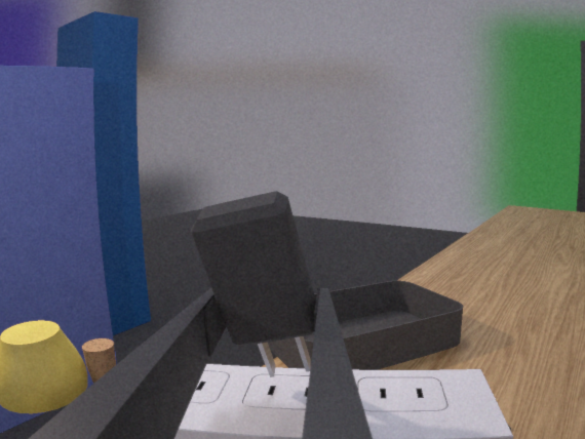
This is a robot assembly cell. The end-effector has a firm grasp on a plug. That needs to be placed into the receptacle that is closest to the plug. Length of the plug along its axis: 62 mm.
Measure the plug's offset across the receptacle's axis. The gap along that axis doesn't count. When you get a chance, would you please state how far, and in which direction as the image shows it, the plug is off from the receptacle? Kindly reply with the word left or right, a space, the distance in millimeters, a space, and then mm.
right 0.7 mm
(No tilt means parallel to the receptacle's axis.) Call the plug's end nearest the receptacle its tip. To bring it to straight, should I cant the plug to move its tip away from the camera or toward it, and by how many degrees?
Tip toward the camera, 12.5°
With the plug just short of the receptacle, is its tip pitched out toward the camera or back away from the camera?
Back away from the camera
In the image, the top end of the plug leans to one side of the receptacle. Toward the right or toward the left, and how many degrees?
Toward the left, 13.2°
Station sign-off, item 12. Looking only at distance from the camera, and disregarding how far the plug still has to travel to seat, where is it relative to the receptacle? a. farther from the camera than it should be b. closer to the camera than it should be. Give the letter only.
a
